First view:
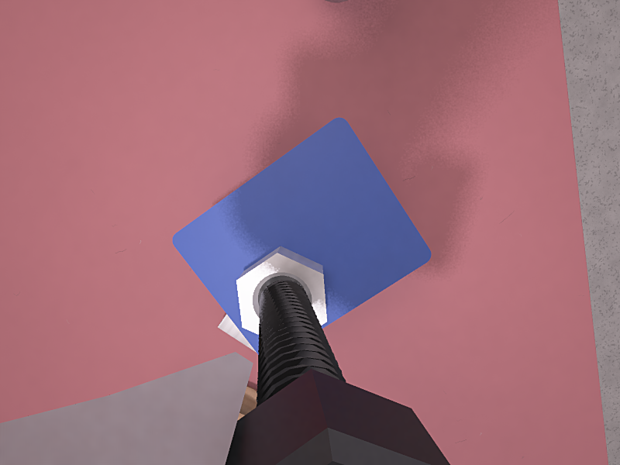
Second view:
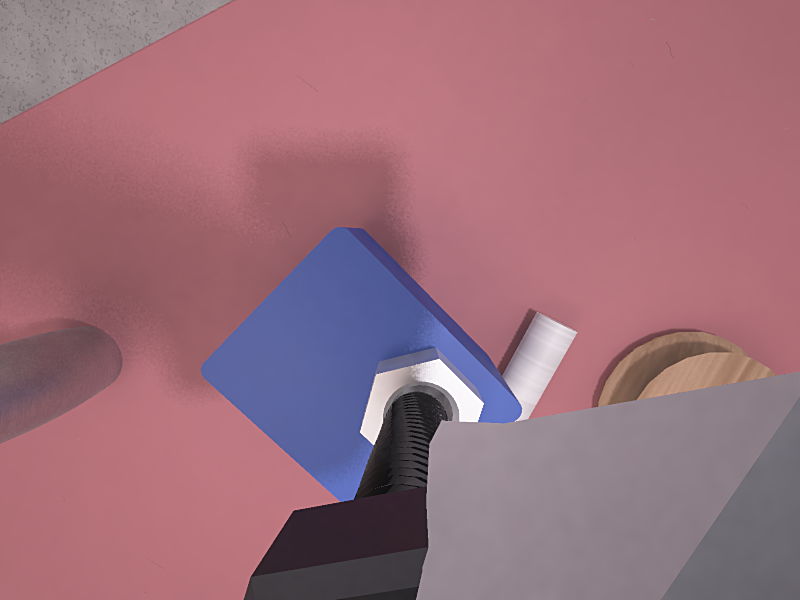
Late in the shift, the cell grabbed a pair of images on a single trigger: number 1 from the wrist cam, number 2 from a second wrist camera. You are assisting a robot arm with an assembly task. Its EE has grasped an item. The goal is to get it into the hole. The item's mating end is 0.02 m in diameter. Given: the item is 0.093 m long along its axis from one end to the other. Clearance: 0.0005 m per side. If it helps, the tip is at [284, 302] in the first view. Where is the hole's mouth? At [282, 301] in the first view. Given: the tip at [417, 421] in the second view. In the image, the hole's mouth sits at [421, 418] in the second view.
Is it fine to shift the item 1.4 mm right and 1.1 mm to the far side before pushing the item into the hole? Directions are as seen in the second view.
Not yet. Swing the item's back end 3.2° right and 9.0° to the far side, pivoting on its tip. Then make that move, and guide it straight in.
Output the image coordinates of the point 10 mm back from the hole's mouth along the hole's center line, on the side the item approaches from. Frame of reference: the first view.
[279, 311]
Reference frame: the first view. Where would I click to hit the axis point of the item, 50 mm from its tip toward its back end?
[297, 371]
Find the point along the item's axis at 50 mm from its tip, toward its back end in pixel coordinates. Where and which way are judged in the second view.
[406, 501]
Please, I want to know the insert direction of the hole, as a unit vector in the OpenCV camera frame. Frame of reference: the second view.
[0.02, -0.17, 0.98]
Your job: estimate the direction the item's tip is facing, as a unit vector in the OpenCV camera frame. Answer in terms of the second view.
[0.09, -0.02, 1.00]
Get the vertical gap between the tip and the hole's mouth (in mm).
4.5 mm
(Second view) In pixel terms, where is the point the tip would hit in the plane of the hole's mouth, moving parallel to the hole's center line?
[416, 415]
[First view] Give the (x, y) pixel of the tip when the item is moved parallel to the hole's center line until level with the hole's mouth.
[285, 298]
